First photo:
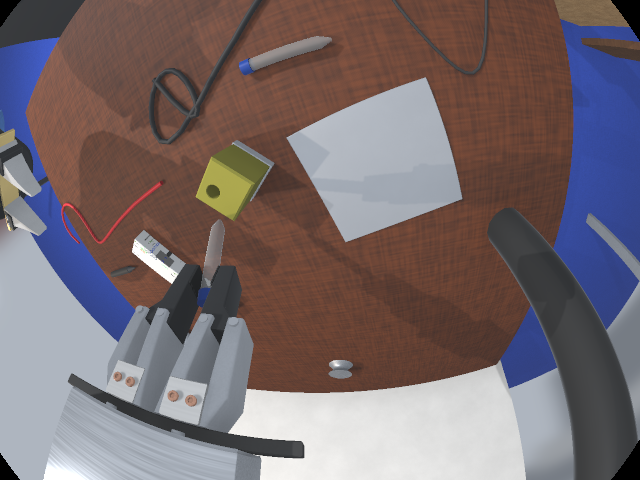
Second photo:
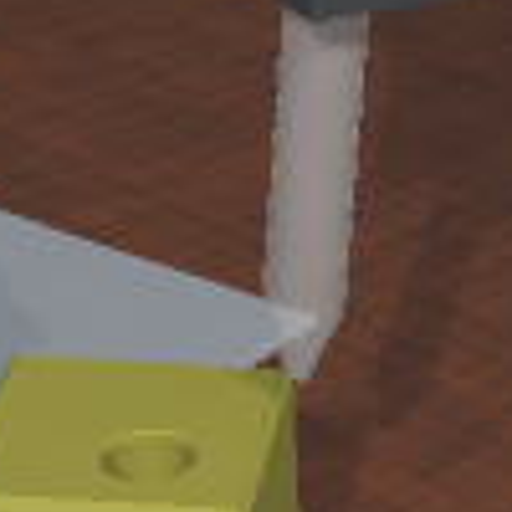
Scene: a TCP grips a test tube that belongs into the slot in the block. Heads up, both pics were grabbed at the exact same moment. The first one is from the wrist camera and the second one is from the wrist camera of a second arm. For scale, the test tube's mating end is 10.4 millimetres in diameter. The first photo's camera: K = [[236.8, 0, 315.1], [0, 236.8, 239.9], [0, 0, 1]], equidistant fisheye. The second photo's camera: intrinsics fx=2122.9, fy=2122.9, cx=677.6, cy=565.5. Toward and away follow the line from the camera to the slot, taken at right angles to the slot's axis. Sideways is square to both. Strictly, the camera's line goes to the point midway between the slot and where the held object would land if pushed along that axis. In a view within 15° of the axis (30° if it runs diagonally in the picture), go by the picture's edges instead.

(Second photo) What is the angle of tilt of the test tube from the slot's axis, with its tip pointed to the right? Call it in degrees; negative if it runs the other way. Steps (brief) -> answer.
Tip at [297, 378]
30 mm back along its center line: [315, 146]
If it were straight, that would be at [288, 165]
The difference has a component of 31.3 px to the right
At about 8.16 px/mm, that's 31.3 / 8.16 = 3.8 mm
Its back end leans asin(3.8 / 30) = 7° that way, so its tip points to the left
Final answer: -7
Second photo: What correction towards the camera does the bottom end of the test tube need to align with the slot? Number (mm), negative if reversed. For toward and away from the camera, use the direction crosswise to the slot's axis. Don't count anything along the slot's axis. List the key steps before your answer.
The second photo: tip at [297, 378], slot at [148, 455]
The first photo: tip at [219, 220], slot at [213, 192]
Let g be the gap along the axis, d the offset away from the second photo's camera, and s the offset to the right in the second photo
s ≈ 19.2 mm
In the second photo it looks 8.5 mm out along the axis: 0.85 g + 0.53 d - 0.02 s = 8.5
In the first photo it looks 19.6 mm across the axis (down is positive): 0.84 d + 0.54 s = 19.6
Solving: g = 3.6 mm, d = 11.0 mm
Final answer: 11.0
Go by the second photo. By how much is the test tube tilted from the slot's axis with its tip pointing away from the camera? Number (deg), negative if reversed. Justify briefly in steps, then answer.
If it were straight, the test tube would be seen about 60° from end-on
It's seen about 79° from end-on
Its back end leans 79 - 60 = 19° further from the camera, so its tip points nearer to the camera
Final answer: -19
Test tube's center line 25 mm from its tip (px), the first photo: [215, 245]
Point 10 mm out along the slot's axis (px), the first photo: [206, 198]
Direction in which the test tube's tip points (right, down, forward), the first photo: [-0.14, -0.75, 0.65]
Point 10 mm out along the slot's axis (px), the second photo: [142, 385]
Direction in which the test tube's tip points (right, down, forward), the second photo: [-0.13, 0.96, 0.26]
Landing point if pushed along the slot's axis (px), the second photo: [298, 403]
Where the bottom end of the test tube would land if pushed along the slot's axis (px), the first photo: [221, 217]
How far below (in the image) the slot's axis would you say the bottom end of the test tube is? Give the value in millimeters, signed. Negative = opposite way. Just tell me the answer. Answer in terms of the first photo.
18.6
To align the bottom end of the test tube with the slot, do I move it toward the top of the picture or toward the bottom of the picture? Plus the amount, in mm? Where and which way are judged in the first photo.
Up, 18.6 mm
